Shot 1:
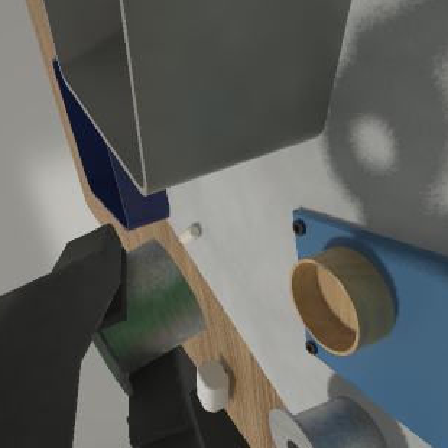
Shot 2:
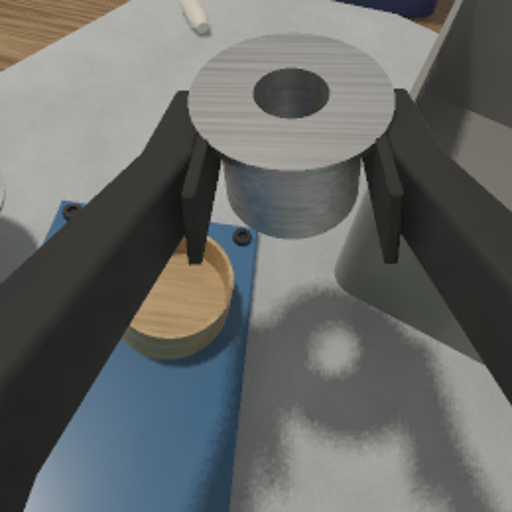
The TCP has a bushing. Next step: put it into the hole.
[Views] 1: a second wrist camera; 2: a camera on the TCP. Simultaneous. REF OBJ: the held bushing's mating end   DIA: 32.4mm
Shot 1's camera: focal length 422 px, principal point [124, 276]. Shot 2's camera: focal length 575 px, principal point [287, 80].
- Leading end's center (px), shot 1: [177, 284]
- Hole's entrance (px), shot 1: [320, 307]
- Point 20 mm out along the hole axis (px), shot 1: [269, 327]
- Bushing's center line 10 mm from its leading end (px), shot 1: [149, 300]
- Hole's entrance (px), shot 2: [173, 278]
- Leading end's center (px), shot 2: [292, 183]
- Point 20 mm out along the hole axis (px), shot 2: [176, 238]
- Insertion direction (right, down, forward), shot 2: [-0.17, 0.75, 0.63]
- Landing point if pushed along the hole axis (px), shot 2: [264, 284]
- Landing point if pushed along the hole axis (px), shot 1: [310, 234]
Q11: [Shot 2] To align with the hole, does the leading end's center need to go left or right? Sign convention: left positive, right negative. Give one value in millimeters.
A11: 27
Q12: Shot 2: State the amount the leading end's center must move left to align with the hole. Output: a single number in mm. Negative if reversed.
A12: 27
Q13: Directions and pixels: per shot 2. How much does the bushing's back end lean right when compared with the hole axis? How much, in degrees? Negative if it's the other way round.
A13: -11
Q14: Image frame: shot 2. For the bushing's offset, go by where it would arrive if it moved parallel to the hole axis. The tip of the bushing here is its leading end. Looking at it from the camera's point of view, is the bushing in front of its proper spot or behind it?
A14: behind
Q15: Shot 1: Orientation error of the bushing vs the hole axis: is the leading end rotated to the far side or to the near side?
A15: Near side
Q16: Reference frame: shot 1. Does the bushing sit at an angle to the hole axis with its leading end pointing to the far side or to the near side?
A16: Near side
